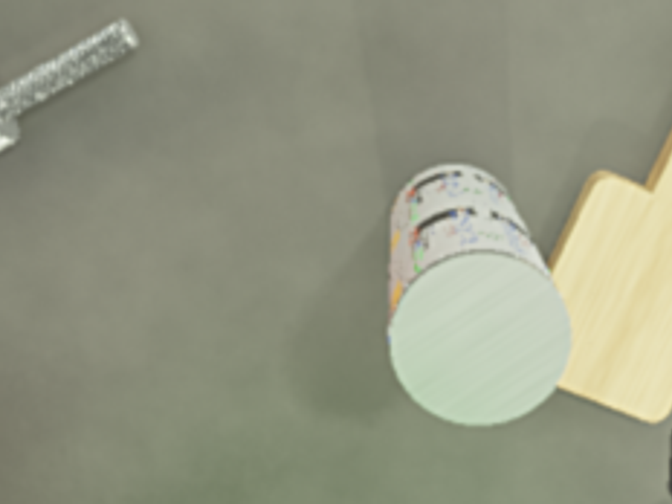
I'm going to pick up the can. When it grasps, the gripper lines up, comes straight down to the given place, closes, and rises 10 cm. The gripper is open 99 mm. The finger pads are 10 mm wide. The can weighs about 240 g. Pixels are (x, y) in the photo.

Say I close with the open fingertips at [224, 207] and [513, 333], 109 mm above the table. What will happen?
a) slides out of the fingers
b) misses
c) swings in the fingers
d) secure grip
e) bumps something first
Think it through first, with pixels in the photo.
Way in: a finger hits the can at [532, 350].
Answer: e
